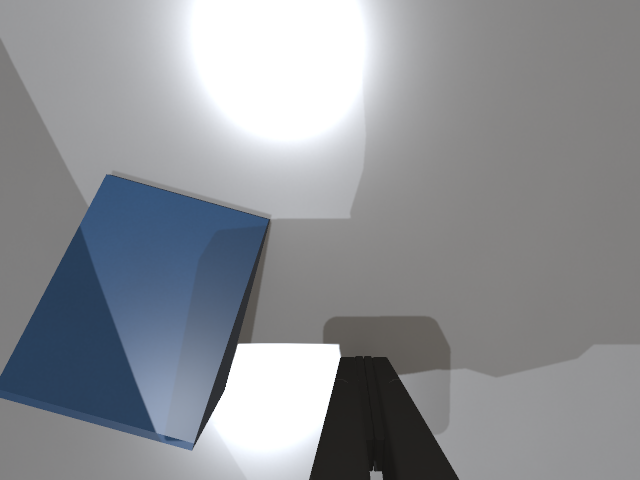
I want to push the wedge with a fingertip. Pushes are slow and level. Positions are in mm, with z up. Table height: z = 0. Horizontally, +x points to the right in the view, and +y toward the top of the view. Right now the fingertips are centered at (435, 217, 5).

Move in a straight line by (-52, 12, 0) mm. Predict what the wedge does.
It slides along with almost no turn.

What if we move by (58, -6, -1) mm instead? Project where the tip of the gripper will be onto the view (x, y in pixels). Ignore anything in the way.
(552, 389)
